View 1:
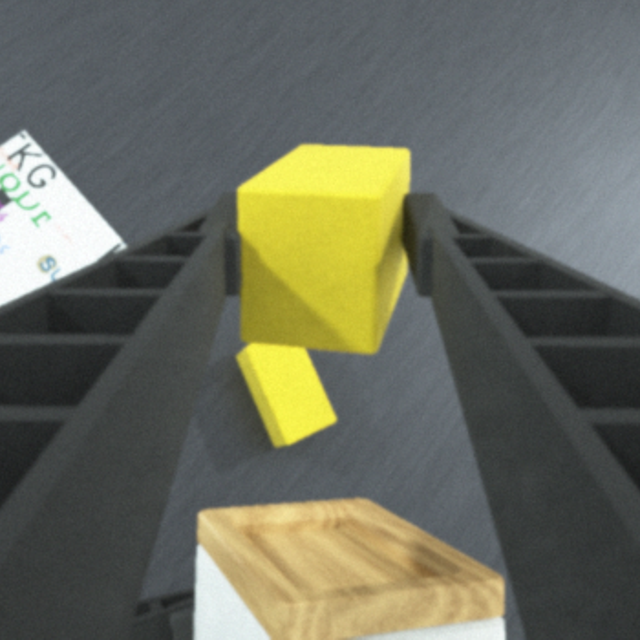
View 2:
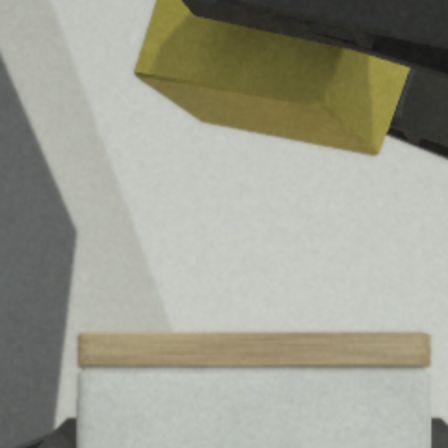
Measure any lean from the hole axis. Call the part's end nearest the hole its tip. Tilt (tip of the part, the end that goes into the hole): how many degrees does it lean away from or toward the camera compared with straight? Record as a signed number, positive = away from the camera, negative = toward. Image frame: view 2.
8°
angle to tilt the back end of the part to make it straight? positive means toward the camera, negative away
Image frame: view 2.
-8°
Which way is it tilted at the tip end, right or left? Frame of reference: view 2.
left
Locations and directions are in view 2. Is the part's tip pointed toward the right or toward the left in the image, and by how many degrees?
Toward the left, 19°
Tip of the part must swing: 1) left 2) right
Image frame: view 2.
2
